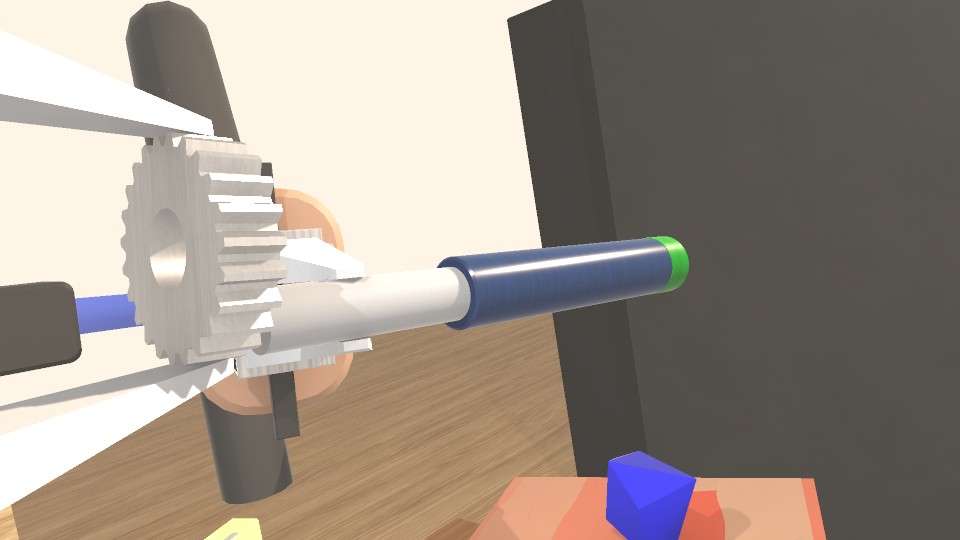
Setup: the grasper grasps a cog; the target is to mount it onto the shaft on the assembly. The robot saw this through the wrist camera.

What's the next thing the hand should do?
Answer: Tilt the cog's tail end 7° further from the camera, pivoting on its leading end. Shift the cog 13.7 mm toward the bottom of the picture and 8.7 mm further from the camera. Then guide it straight on.
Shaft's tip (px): x=256, y=321
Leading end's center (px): x=226, y=248
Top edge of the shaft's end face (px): x=252, y=288
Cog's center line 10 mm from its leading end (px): x=168, y=250
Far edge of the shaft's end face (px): x=242, y=321
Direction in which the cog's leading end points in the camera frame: [0.66, -0.05, 0.75]
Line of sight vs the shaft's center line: 67°
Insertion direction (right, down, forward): [0.74, -0.09, 0.67]
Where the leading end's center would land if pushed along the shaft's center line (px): x=267, y=245
